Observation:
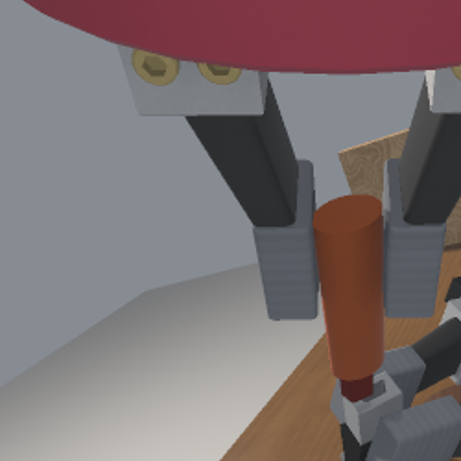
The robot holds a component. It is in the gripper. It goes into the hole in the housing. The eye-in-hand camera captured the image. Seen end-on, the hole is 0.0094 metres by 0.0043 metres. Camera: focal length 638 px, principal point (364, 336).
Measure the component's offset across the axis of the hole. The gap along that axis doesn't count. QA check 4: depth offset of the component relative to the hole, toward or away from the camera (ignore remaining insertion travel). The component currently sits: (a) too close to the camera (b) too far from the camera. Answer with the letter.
a
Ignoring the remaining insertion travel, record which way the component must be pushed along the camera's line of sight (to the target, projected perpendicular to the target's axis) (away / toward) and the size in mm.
Away, 2 mm
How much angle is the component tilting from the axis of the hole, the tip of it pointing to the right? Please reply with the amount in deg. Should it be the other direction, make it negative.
-1
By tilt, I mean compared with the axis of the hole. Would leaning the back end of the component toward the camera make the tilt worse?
Yes
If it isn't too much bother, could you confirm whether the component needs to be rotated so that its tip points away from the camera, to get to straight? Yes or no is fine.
No
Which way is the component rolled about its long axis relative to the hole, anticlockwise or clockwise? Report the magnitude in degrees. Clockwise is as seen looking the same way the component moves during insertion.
5° clockwise
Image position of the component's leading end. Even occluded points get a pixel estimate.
(359, 393)
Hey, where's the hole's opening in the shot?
(372, 392)
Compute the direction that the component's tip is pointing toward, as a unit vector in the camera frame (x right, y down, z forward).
[0.03, 0.59, 0.81]
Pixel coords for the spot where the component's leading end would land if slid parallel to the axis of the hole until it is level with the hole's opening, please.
(360, 398)
